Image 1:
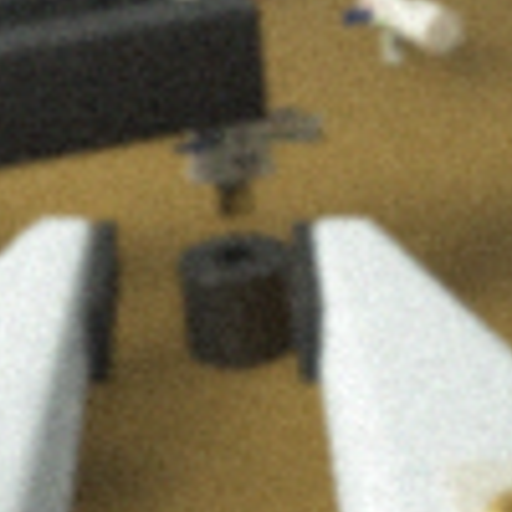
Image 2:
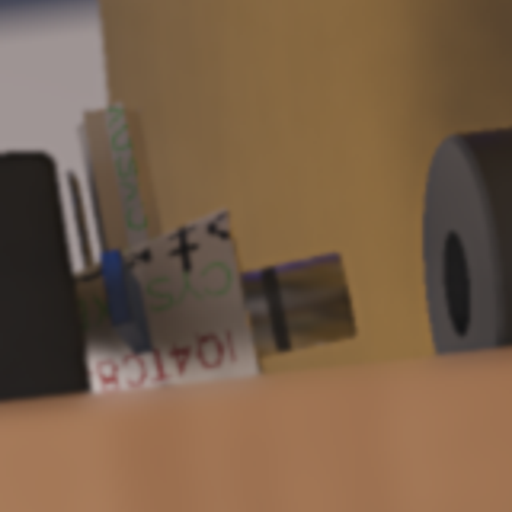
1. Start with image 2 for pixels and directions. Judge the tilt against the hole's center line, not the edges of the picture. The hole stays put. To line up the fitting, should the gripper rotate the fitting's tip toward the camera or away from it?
Rotate the tip 8° away from the camera.
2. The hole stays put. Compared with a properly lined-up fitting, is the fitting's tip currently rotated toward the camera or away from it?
The tip is rotated 8° toward the camera.
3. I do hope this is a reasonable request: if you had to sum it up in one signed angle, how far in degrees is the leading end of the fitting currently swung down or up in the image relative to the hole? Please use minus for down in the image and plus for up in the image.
+6°
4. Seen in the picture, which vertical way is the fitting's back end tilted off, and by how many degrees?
Down, 6°
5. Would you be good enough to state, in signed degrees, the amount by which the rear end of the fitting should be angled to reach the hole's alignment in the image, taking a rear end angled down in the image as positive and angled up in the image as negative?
-6°
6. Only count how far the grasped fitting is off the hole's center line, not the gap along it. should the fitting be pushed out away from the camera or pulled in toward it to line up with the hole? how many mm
pulled in toward the camera, 1.6 mm
